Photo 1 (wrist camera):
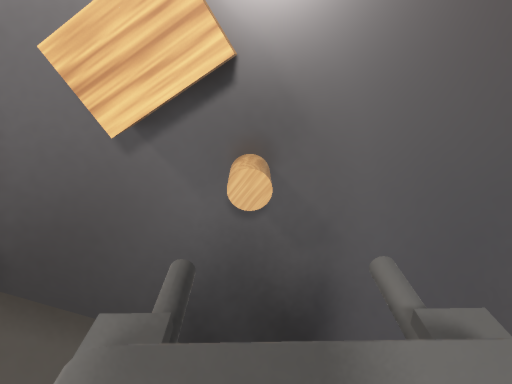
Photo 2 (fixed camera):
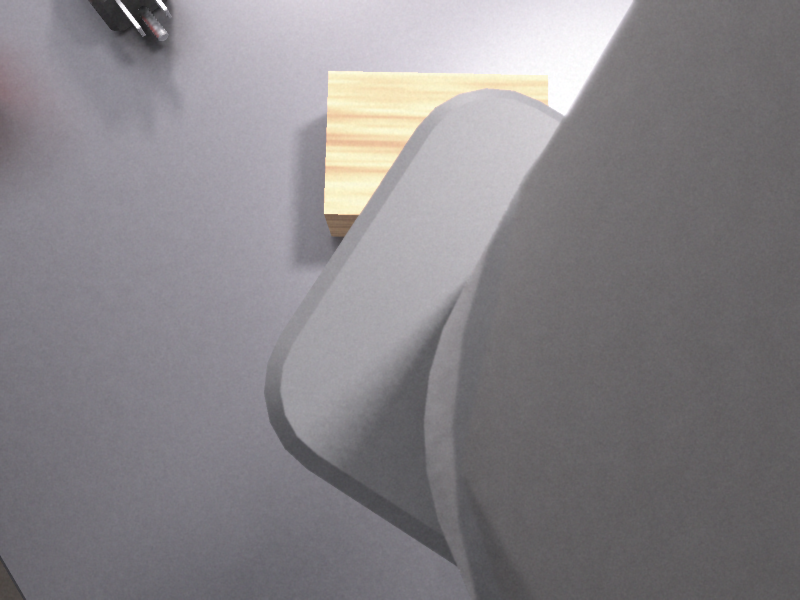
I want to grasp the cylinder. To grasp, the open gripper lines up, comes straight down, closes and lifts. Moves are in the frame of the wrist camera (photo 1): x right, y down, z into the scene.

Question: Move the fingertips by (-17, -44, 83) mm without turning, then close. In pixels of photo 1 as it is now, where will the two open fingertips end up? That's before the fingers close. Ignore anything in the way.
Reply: (194, 167) and (295, 165)

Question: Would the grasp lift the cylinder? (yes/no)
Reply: no

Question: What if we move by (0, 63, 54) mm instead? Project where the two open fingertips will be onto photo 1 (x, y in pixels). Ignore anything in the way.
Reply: (214, 362) and (333, 360)

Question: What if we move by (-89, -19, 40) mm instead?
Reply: (30, 212) and (159, 210)

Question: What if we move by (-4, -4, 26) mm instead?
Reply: (198, 245) and (340, 243)

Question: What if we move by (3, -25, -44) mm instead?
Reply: (175, 207) and (448, 203)

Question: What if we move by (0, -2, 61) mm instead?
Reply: (216, 239) and (330, 237)

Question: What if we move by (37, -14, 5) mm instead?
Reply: (294, 229) and (459, 226)

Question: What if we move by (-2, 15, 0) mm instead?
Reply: (191, 310) and (364, 307)
